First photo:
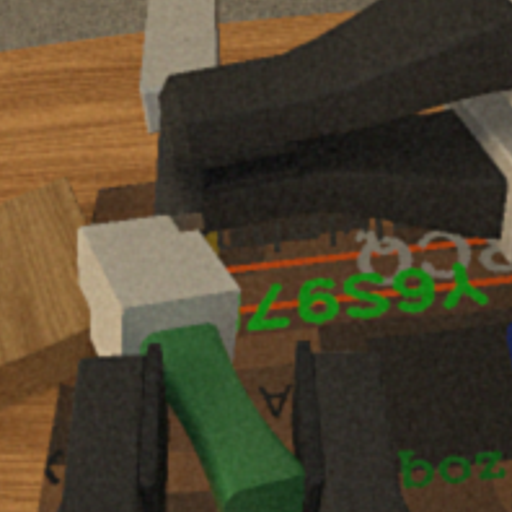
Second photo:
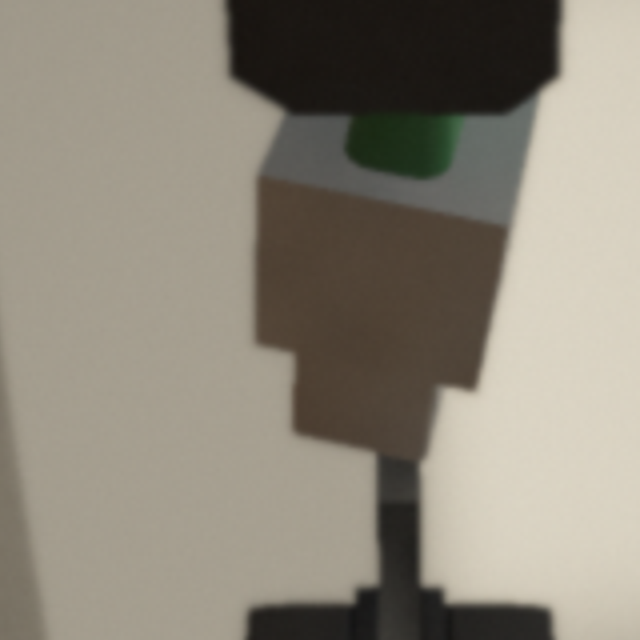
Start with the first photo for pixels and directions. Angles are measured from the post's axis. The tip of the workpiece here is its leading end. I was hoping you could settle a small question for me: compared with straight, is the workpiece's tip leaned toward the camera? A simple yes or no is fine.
No
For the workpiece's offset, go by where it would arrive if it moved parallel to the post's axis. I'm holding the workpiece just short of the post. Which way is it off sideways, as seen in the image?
Left.
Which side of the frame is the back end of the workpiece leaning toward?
Right
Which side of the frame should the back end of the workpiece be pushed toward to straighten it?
Left
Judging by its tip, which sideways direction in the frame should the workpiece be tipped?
Right
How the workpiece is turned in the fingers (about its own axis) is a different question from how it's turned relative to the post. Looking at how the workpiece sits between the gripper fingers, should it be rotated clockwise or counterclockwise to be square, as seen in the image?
Counterclockwise
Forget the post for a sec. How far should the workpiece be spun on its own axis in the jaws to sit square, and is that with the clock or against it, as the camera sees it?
5.7 degrees against the clock
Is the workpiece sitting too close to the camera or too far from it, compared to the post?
Too far
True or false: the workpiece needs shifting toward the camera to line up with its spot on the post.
True
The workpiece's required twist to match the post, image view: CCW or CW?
CCW
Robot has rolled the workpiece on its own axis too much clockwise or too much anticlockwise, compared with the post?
clockwise
